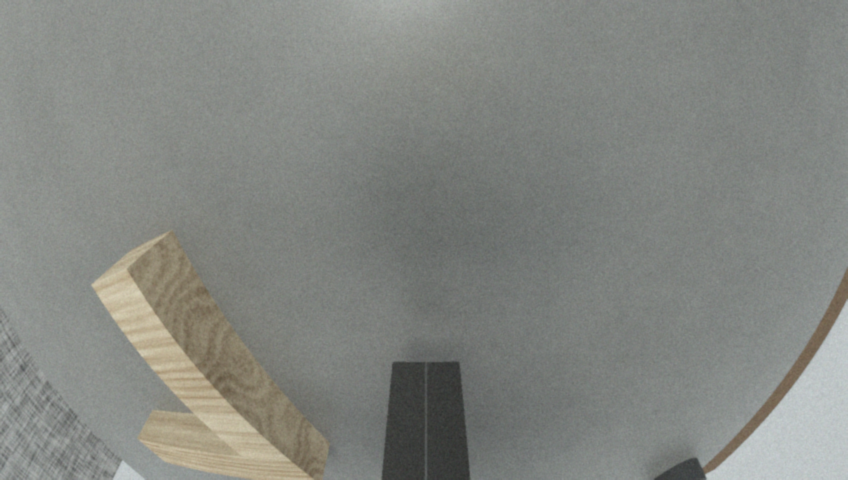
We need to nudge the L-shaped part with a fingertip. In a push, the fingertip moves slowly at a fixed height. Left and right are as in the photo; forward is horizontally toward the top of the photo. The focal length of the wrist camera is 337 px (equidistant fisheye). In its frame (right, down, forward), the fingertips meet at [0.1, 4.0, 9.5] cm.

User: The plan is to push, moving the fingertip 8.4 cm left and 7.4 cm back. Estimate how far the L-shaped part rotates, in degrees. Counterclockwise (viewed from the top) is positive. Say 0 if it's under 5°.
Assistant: -21

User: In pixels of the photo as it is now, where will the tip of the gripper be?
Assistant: [255, 453]

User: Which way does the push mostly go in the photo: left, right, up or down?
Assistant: left

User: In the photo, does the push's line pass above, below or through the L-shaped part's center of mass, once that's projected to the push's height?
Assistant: Below it
